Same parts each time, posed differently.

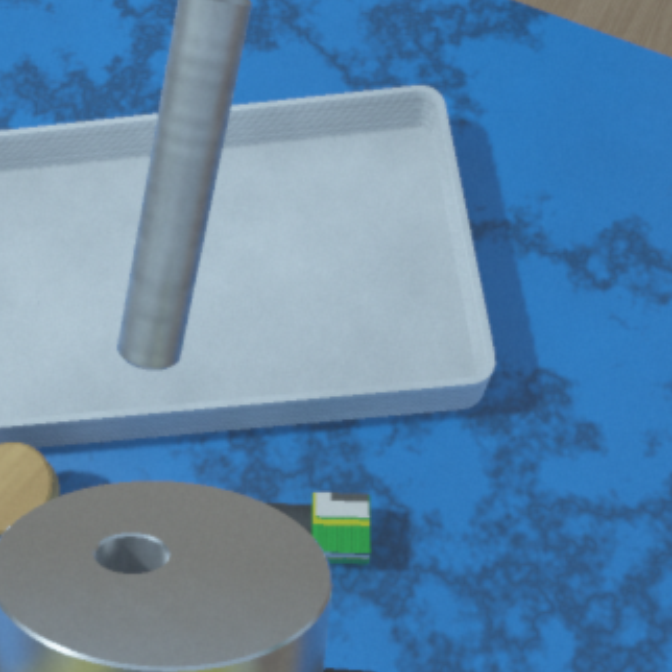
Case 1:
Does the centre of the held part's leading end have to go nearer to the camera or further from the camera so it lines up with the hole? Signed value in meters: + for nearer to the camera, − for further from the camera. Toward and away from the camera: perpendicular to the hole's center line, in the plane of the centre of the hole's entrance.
-0.0016
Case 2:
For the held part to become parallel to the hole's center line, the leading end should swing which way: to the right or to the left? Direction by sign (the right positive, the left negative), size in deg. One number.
7
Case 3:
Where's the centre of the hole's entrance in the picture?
[131, 552]

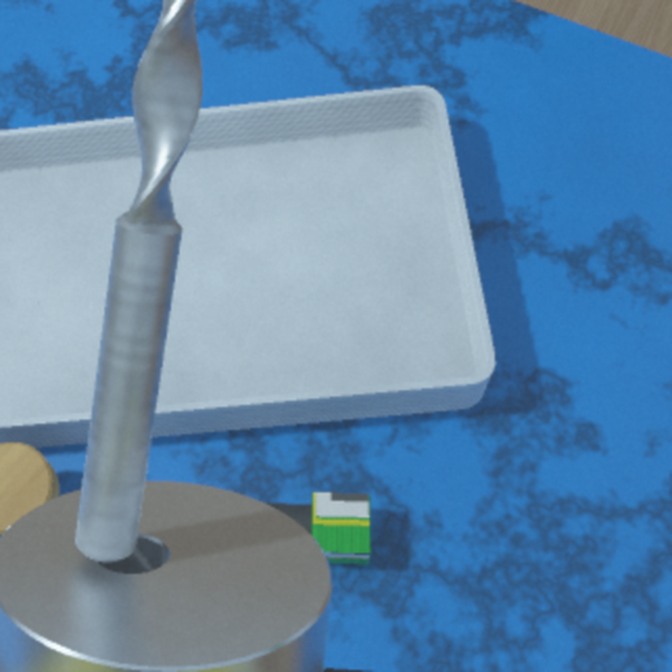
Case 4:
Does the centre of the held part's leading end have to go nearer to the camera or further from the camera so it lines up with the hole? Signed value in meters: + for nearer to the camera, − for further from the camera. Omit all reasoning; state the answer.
-0.0009
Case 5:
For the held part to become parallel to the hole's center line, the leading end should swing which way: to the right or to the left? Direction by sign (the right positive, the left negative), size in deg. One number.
5
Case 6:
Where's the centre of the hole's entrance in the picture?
[131, 552]

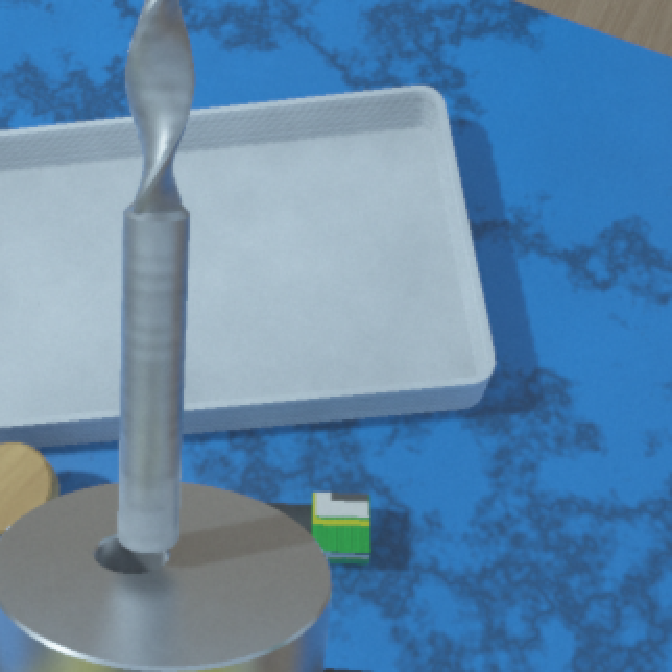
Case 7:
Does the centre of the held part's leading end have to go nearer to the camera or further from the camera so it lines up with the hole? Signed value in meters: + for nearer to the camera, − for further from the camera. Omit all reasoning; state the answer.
-0.0010
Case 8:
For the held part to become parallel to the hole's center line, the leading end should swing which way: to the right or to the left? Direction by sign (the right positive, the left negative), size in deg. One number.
-1
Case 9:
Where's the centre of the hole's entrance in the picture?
[131, 552]

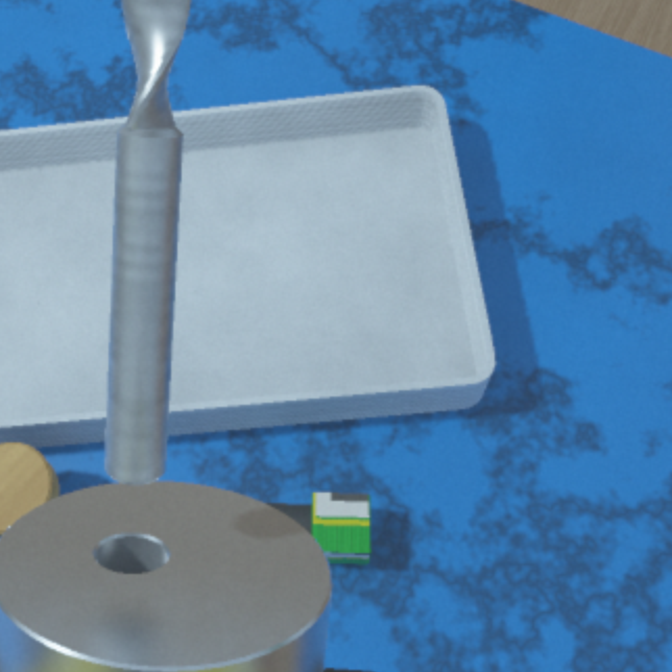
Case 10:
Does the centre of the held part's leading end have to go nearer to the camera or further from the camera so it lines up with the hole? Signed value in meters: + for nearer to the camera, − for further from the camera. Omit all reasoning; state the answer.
0.0000
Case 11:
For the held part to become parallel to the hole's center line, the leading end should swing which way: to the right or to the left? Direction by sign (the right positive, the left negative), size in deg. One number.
0
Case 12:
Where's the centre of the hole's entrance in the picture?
[131, 552]

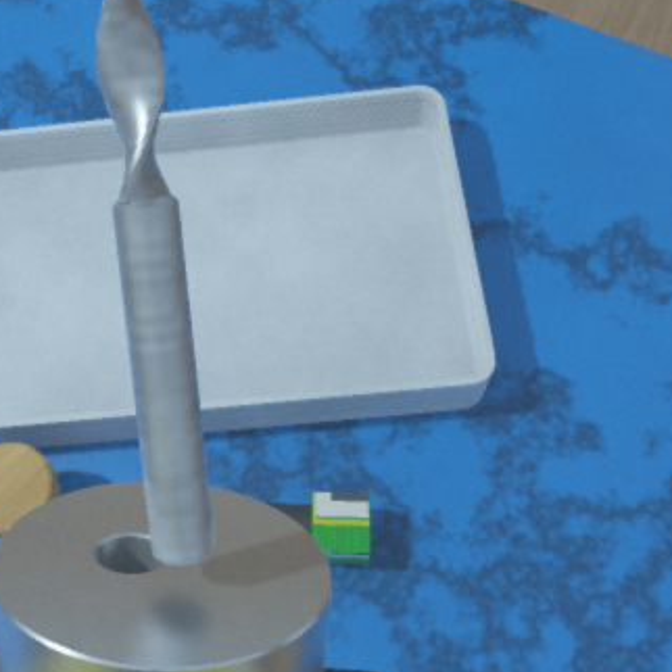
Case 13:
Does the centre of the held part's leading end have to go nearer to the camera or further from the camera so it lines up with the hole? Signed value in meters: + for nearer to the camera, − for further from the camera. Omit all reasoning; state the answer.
-0.0049
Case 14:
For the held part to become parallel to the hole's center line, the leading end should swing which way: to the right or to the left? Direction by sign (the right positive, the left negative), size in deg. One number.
-9
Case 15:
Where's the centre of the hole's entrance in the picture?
[131, 552]

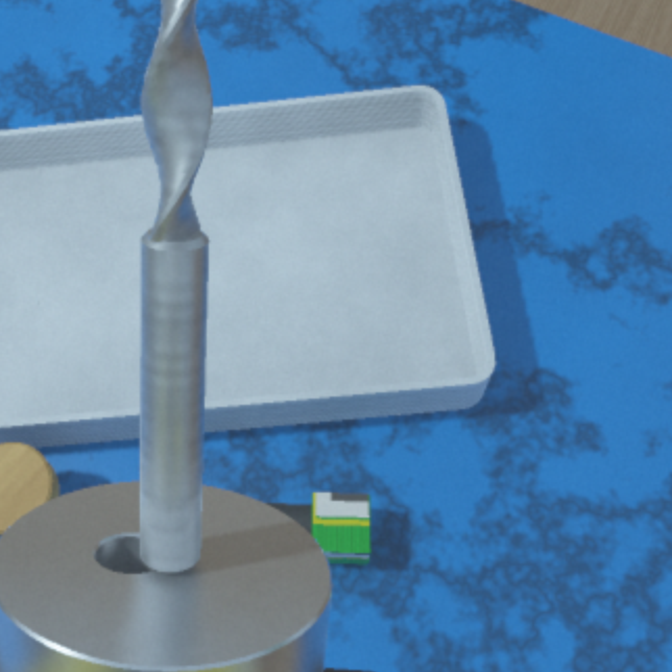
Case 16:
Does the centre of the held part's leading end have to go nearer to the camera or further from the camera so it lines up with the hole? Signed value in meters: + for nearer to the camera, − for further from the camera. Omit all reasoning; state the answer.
-0.0013
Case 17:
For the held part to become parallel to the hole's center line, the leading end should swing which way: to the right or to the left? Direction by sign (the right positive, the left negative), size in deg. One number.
-2
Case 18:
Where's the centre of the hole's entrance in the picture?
[131, 552]

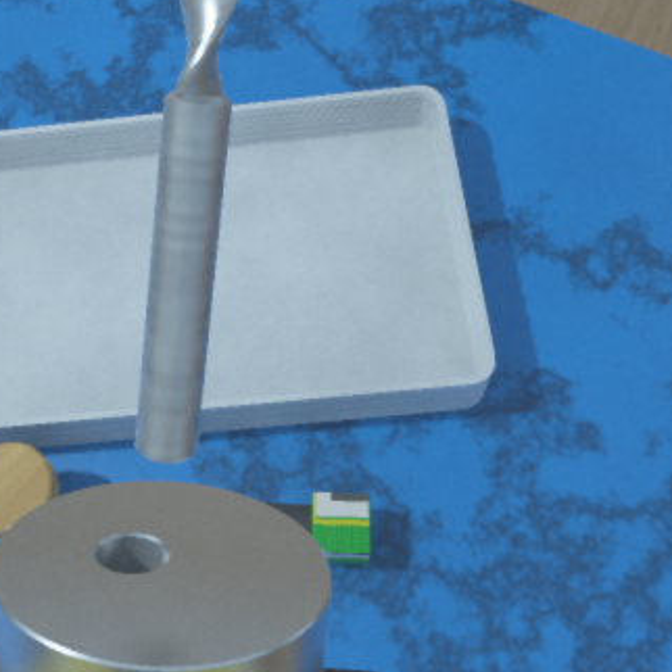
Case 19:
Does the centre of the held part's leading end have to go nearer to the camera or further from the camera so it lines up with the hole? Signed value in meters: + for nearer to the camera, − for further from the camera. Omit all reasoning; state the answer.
-0.0017
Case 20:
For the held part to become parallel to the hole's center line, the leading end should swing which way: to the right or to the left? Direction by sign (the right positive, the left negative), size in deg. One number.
2
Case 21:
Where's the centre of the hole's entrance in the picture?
[131, 552]

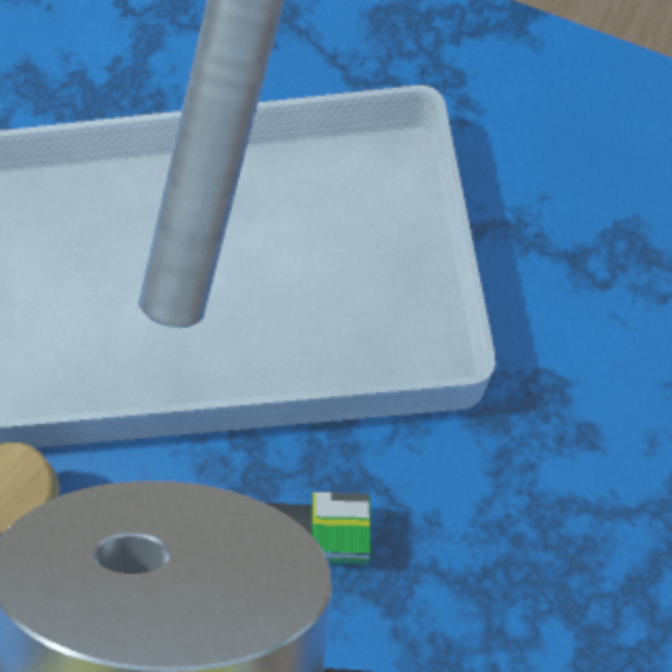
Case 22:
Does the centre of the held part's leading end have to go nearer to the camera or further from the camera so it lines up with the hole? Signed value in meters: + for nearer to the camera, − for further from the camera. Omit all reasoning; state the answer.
-0.0046
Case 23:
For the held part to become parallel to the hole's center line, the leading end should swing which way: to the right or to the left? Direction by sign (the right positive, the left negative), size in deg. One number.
10
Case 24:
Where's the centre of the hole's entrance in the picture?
[131, 552]
